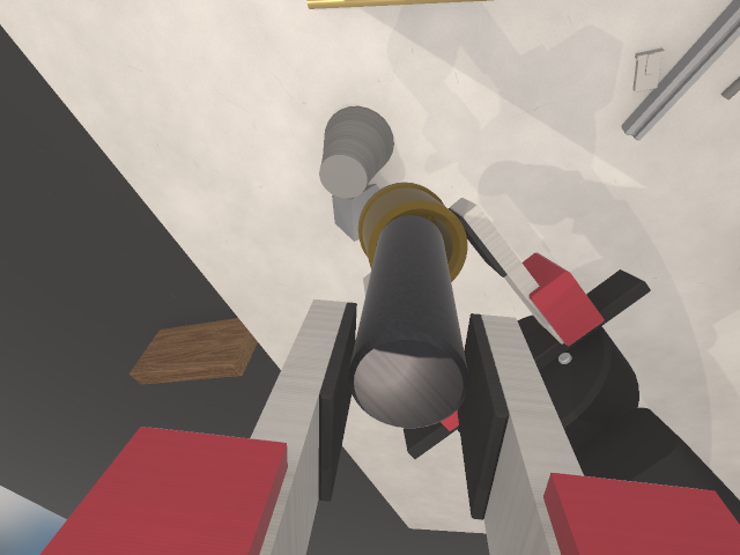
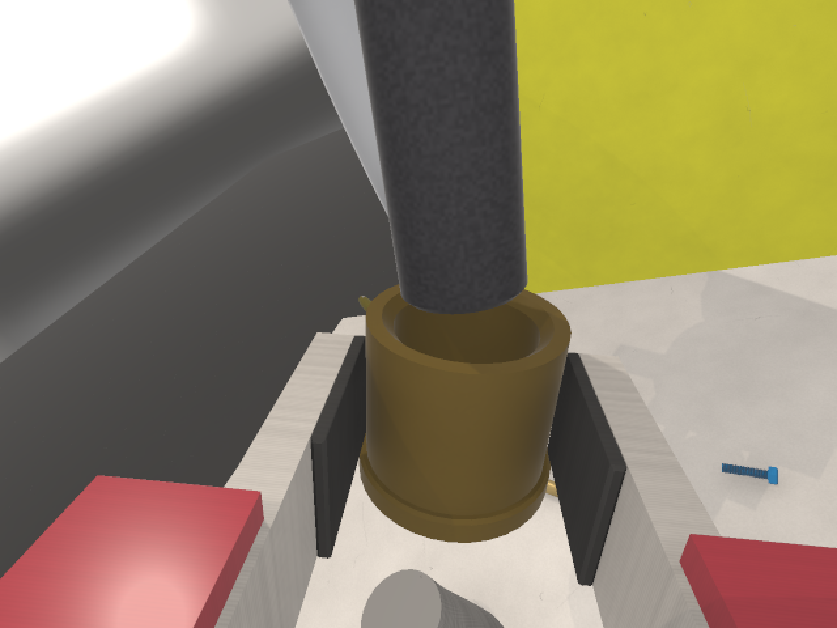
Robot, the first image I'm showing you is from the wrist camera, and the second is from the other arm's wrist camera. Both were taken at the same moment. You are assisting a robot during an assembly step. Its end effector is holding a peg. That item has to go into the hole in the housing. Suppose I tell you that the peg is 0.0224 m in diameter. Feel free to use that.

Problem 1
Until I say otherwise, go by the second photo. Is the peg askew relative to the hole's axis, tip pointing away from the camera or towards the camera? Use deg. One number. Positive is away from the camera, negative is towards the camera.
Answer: -3

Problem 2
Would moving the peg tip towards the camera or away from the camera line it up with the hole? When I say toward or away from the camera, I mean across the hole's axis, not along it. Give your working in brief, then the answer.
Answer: The second photo: tip at (463, 290), hole at (467, 316)
The first photo: tip at (410, 246), hole at (418, 250)
Let g be the gap along the axis, d the offset away from the second photo's camera, and s the offset to the right in the second photo
s ≈ -1.0 mm
In the second photo it looks 4.5 mm out along the axis: 0.89 g + 0.46 d = 4.5
In the first photo it looks -2.8 mm out along the axis: 0.34 g - 0.94 d - 0.06 s = -2.8
Solving: g = 2.9 mm, d = 4.1 mm
Answer: towards

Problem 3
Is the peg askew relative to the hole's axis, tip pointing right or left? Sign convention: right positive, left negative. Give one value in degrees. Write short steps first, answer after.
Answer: Tip at (463, 290)
30 mm back along its center line: (445, 110)
If it were straight, that would be at (481, 109)
The difference has a component of 36.2 px left
At about 6.58 px/mm, that's 36.2 / 6.58 = 5.5 mm
Its back end leans asin(5.5 / 30) = 11° that way, so its tip points right
Answer: +11

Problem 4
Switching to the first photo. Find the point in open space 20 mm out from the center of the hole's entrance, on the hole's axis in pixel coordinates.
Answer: (430, 269)

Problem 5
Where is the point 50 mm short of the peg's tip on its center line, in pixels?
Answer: (409, 319)

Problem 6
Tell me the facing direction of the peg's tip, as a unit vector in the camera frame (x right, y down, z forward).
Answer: [0.09, -0.41, 0.91]

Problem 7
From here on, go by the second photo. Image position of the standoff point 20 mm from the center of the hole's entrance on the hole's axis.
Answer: (478, 202)

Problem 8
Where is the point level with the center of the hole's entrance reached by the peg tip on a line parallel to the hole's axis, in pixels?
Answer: (462, 305)

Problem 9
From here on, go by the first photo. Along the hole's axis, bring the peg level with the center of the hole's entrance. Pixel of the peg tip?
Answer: (409, 243)

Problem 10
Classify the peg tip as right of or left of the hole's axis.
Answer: left

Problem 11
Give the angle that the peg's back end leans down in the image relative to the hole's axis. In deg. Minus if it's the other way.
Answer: +4

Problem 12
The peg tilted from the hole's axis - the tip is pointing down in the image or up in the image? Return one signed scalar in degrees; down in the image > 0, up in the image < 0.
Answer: -4
